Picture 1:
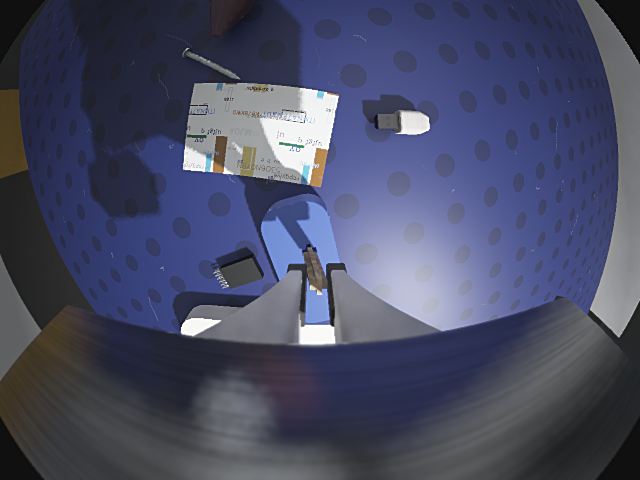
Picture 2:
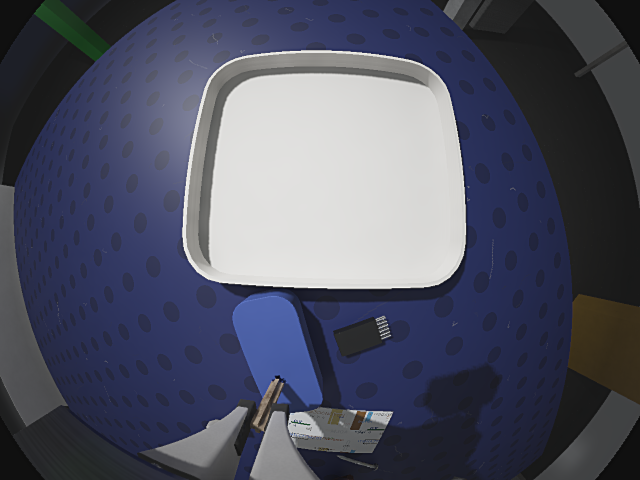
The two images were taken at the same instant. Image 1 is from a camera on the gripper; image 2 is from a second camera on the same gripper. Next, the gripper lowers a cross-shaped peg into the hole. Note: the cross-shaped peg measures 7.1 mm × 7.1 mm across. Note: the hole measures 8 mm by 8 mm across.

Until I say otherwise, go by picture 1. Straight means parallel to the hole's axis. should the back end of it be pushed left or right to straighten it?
left
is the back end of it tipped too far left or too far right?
right
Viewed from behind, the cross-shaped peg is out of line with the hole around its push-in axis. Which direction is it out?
Clockwise
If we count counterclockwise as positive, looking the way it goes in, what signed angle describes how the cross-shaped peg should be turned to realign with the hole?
14°
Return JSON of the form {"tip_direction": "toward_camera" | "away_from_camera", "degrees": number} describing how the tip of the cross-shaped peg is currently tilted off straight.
{"tip_direction": "away_from_camera", "degrees": 5}
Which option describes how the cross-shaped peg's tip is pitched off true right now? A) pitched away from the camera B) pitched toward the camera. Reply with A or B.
A
